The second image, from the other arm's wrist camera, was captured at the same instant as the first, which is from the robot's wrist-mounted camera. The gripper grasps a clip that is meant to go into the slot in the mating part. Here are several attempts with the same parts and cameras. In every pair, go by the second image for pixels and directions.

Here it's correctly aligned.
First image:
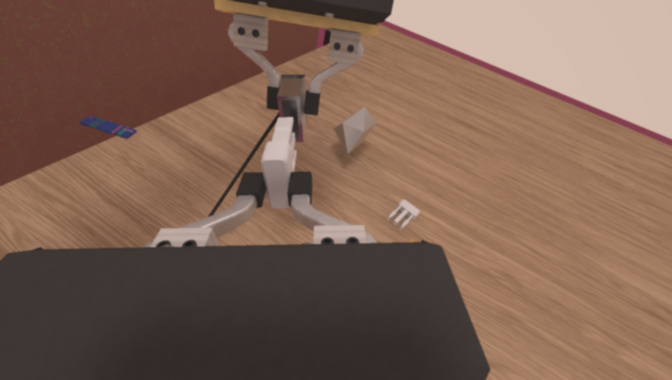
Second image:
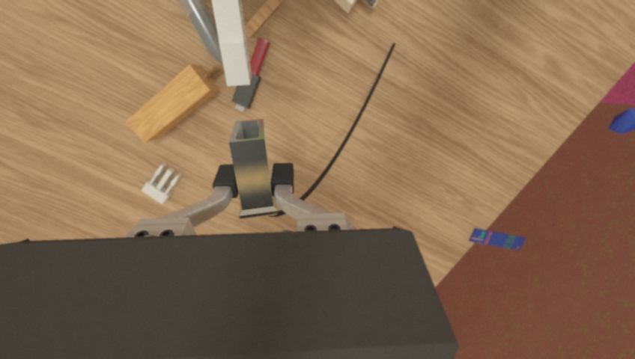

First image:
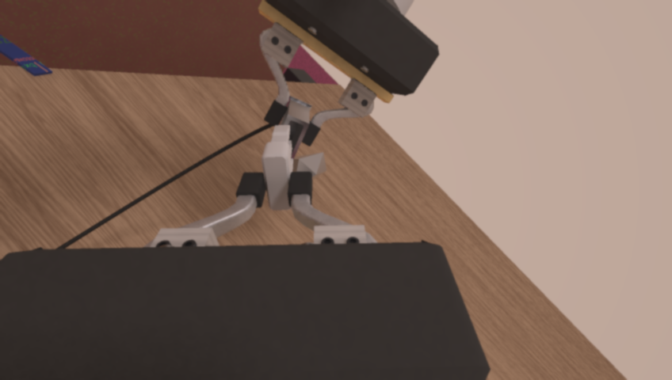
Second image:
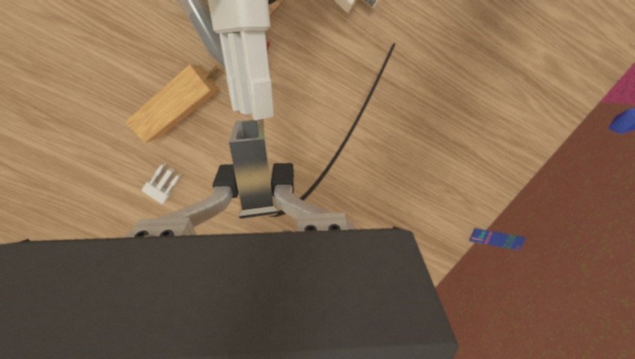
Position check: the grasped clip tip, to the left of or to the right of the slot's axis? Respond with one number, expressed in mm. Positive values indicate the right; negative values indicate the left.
3
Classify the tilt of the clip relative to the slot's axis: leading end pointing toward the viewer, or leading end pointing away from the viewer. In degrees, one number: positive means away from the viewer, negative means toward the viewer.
0
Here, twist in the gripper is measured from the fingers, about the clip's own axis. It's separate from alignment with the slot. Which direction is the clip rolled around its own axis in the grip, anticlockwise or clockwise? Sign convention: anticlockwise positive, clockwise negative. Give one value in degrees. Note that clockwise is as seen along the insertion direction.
0
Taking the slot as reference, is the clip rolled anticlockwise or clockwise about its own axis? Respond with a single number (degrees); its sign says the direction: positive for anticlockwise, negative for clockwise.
26
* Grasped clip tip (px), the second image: (252, 113)
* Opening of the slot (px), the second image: (248, 129)
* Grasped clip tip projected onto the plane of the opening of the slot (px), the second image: (254, 128)

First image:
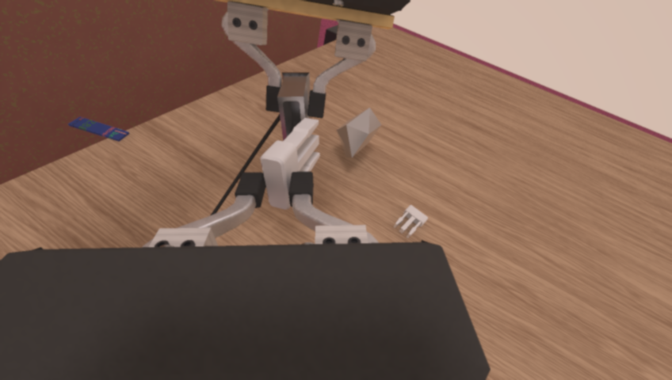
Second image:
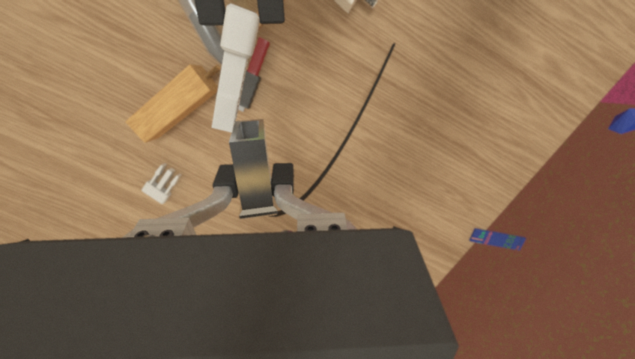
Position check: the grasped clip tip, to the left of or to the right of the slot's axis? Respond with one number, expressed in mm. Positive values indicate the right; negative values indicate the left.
-9
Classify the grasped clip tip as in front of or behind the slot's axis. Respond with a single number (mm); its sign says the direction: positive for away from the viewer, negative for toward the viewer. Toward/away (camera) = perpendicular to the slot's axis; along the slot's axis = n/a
9
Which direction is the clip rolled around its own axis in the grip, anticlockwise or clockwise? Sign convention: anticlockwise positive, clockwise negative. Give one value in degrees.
0
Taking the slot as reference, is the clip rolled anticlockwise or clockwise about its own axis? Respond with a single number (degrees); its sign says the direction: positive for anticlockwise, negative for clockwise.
0
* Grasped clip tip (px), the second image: (225, 122)
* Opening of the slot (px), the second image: (248, 129)
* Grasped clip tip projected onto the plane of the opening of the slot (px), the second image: (225, 126)

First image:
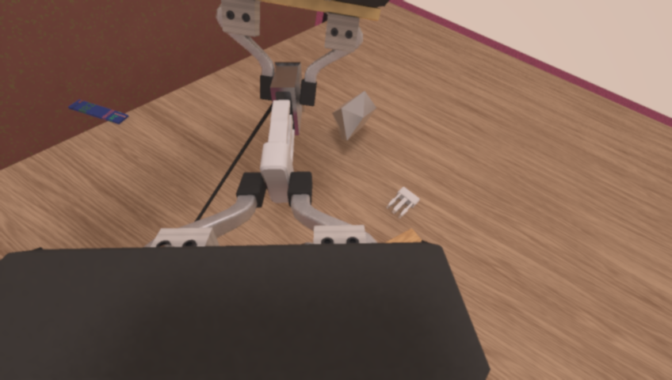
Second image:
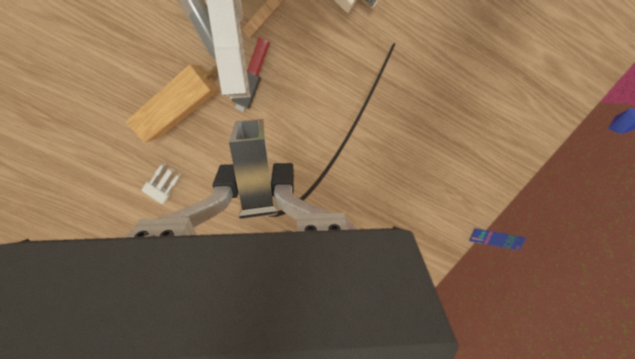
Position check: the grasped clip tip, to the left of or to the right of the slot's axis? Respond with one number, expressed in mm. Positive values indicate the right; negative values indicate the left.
-2
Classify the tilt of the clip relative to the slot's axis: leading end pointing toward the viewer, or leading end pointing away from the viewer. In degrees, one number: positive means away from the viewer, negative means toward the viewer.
-14
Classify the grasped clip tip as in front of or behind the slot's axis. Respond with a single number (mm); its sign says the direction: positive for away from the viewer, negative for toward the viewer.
-5
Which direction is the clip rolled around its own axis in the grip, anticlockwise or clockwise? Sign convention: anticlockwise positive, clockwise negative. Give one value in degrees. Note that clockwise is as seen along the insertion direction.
0
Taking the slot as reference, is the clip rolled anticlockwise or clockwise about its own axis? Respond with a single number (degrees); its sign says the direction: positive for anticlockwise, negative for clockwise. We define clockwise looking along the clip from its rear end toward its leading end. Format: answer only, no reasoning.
0
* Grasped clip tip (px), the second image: (237, 95)
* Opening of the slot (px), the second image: (248, 129)
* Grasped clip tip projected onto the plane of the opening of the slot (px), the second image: (243, 133)

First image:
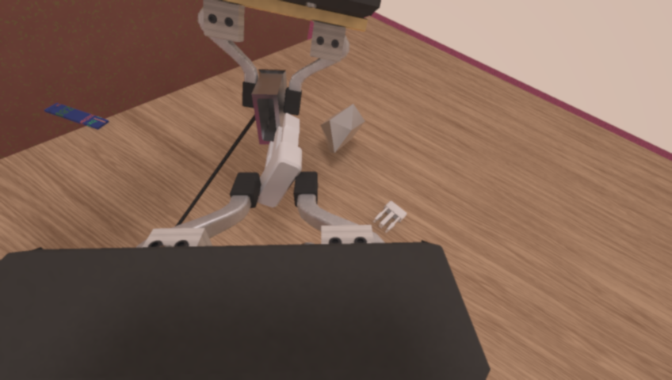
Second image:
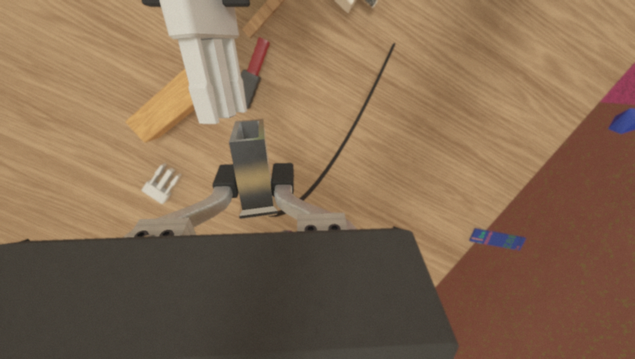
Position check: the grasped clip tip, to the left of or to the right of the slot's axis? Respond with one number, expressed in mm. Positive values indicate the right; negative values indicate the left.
-8
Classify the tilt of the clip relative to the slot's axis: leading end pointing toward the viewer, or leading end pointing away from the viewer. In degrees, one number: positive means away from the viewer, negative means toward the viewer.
-2
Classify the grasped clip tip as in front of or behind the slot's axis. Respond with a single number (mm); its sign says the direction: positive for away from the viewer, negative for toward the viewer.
5
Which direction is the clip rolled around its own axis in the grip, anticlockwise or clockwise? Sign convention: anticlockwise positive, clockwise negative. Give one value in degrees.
-31
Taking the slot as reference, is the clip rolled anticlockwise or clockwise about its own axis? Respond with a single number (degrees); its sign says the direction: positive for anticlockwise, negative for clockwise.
-29
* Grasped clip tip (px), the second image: (224, 116)
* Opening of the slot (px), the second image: (248, 129)
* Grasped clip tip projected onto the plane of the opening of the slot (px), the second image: (227, 128)
